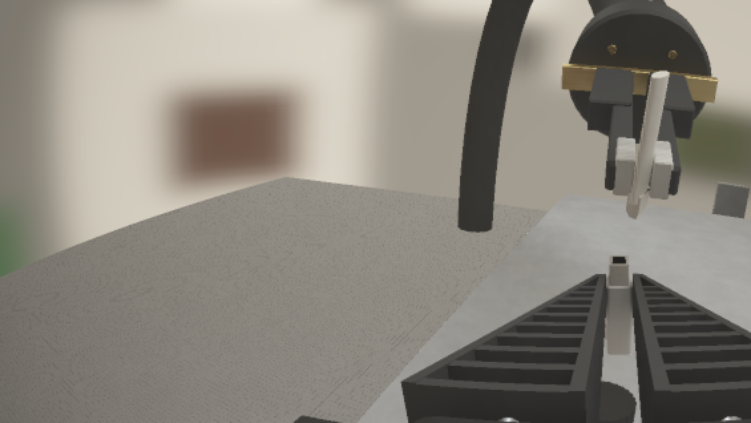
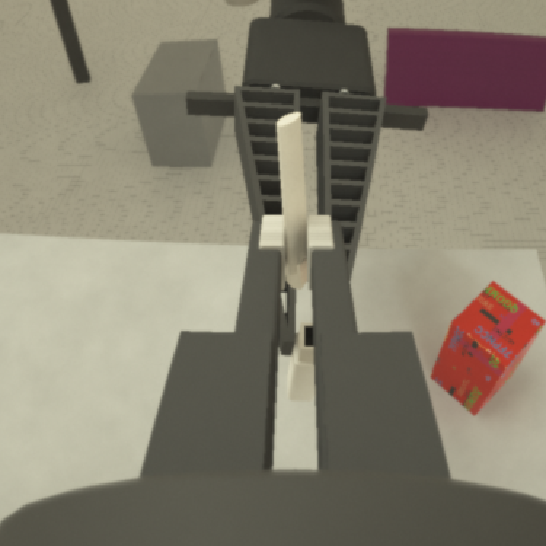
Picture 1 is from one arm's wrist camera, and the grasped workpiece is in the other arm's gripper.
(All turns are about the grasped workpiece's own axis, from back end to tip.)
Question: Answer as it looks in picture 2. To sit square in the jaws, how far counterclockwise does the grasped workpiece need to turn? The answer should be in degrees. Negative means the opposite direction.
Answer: 25
